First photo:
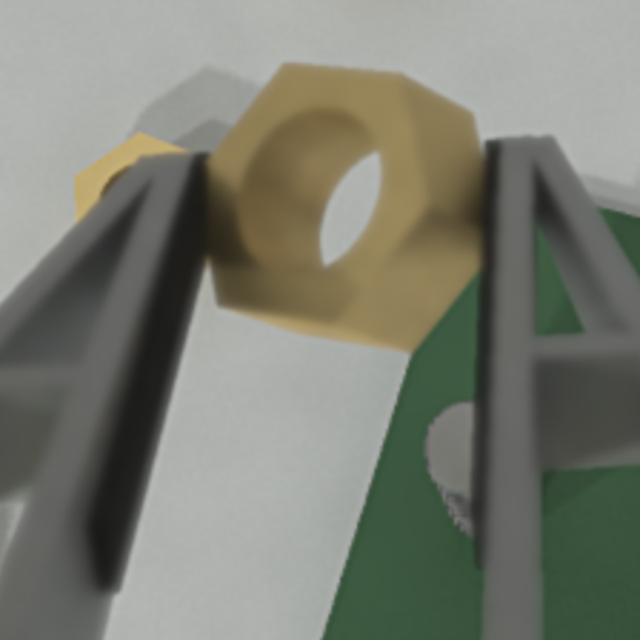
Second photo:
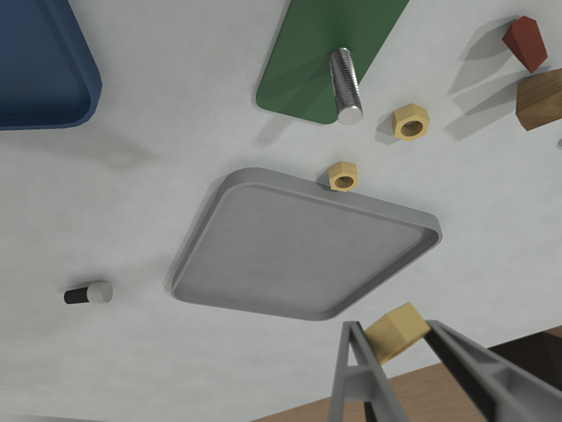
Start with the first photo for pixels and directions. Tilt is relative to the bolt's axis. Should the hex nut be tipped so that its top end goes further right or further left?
right
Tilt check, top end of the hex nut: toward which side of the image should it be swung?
Right
